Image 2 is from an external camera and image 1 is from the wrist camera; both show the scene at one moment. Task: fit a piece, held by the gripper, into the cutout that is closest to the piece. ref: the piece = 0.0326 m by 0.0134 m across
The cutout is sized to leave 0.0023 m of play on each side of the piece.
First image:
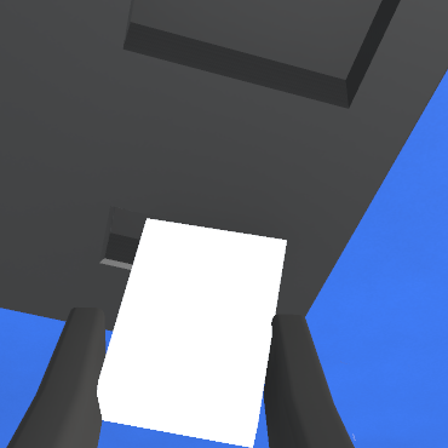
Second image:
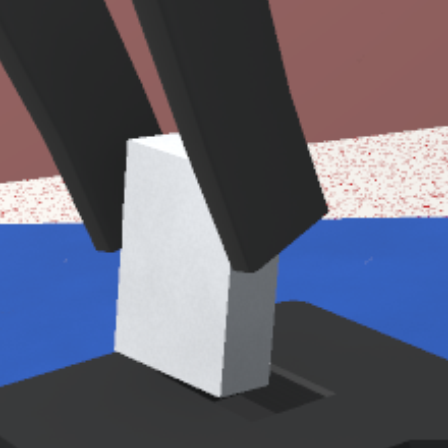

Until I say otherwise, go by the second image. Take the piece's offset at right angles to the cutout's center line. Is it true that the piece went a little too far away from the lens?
Yes
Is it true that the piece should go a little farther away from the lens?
No
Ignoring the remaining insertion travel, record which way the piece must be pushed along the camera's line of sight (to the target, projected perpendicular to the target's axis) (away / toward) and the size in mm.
Toward, 2 mm
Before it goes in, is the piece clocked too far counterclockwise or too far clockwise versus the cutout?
counterclockwise
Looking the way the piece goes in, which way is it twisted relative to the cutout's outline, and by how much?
Counterclockwise, 12°
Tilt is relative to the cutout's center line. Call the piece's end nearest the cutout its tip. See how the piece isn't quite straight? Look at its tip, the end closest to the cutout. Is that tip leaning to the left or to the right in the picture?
Left
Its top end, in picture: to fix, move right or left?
left
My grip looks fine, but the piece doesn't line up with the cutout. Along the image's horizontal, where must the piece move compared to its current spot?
To the right of it.
